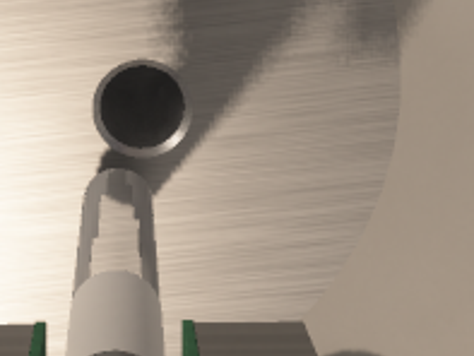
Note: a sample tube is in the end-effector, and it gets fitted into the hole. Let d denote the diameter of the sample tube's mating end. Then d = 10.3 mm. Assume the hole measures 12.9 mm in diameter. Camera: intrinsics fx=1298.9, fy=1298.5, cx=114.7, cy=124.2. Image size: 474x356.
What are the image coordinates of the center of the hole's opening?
[142, 108]
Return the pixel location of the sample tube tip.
[117, 200]
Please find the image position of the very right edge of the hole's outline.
[185, 108]
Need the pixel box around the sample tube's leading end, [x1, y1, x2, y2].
[86, 169, 148, 229]
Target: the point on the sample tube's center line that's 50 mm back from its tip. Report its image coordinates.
[115, 325]
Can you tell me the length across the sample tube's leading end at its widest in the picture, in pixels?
62 px
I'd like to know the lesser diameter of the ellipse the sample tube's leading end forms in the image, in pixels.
60 px
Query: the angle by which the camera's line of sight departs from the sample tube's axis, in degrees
16°
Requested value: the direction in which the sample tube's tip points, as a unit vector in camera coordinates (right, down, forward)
[0.01, -0.22, 0.98]
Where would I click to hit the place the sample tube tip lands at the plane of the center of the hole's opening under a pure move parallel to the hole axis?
[117, 188]
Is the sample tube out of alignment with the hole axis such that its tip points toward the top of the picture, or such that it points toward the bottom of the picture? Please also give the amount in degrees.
0°
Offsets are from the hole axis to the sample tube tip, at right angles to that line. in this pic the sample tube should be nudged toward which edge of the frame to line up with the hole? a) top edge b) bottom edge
a
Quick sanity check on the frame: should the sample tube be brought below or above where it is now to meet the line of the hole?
Above
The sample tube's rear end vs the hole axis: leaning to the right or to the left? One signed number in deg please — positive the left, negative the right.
0
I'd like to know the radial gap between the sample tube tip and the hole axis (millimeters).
13.0 mm
